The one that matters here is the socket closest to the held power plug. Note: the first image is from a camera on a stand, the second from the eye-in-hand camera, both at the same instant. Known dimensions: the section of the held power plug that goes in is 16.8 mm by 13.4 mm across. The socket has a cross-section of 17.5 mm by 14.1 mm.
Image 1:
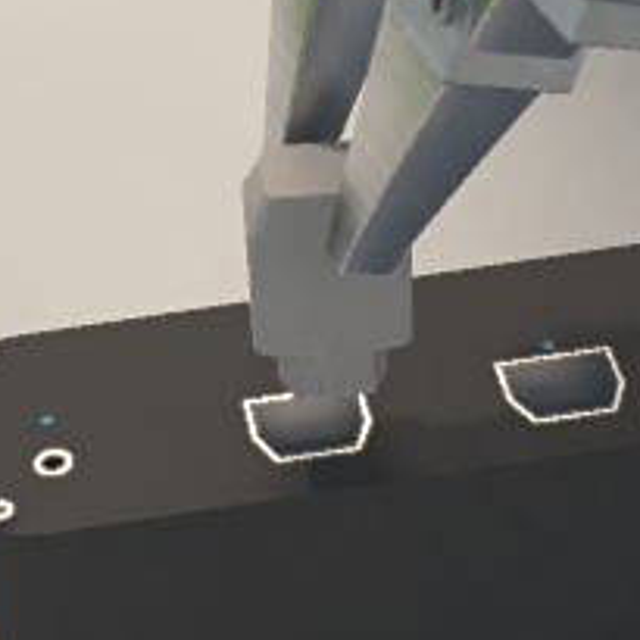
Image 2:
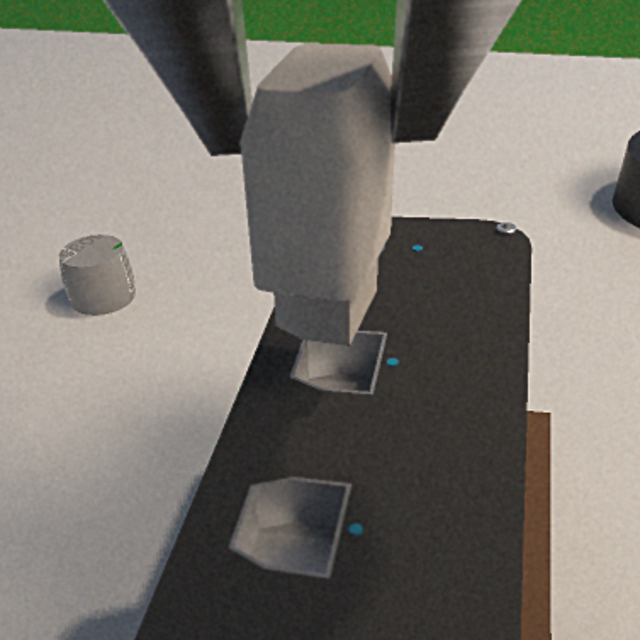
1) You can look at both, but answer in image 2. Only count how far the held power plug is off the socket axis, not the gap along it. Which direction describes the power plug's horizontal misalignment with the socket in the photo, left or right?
Left
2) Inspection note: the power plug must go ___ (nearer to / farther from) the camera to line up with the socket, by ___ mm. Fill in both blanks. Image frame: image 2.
Farther from, 3.3 mm
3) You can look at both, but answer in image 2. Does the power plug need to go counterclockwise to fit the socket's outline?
Yes
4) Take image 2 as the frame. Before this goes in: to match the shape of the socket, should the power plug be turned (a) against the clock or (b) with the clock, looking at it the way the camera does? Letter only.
a
